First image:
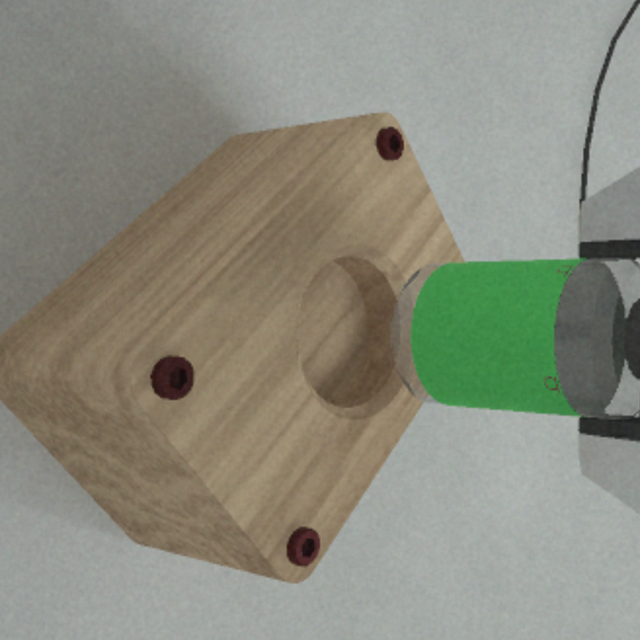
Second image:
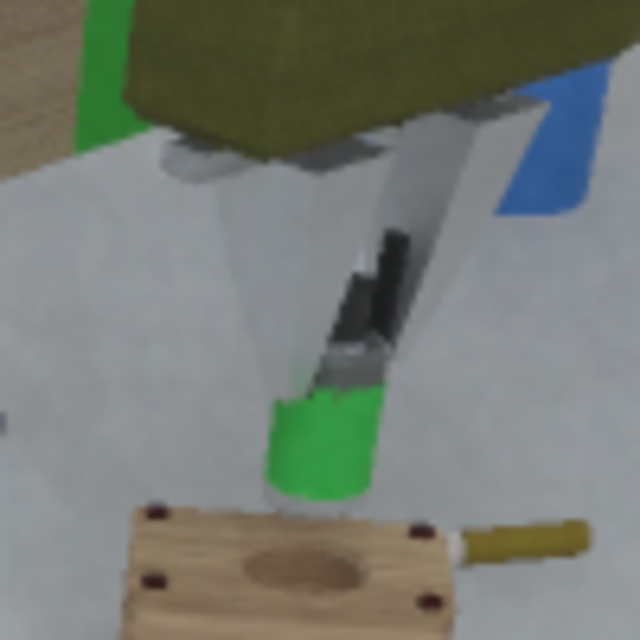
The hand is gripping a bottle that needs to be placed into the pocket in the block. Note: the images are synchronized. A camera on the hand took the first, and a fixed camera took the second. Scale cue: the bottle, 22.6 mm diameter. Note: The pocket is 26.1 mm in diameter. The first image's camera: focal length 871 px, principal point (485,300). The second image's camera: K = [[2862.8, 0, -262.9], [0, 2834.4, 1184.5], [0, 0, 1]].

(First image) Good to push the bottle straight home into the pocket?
Yes. It's lined up and straight, so slide it straight in.
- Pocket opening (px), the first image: (361,331)
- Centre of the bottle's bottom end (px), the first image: (427,333)
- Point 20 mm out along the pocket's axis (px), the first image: (455,334)
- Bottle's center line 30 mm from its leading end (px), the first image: (594,337)
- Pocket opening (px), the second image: (303,564)
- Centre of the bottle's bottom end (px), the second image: (313,503)
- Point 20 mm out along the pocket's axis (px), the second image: (316,479)
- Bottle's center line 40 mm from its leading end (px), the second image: (340,323)
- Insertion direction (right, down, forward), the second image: [-0.02, 0.80, 0.60]
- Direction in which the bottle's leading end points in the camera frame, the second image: [-0.02, 0.80, 0.60]
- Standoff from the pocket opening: 14.4 mm
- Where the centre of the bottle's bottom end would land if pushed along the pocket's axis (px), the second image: (303,564)
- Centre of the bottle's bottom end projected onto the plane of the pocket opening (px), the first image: (361,331)
